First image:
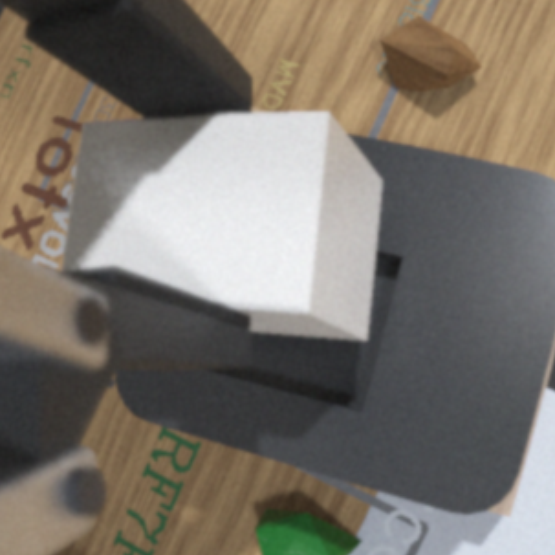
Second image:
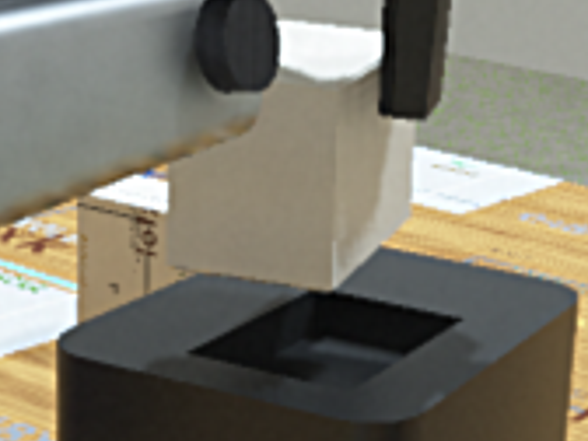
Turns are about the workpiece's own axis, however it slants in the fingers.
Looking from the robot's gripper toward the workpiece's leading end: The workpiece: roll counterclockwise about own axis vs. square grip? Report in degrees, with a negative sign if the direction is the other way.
-7
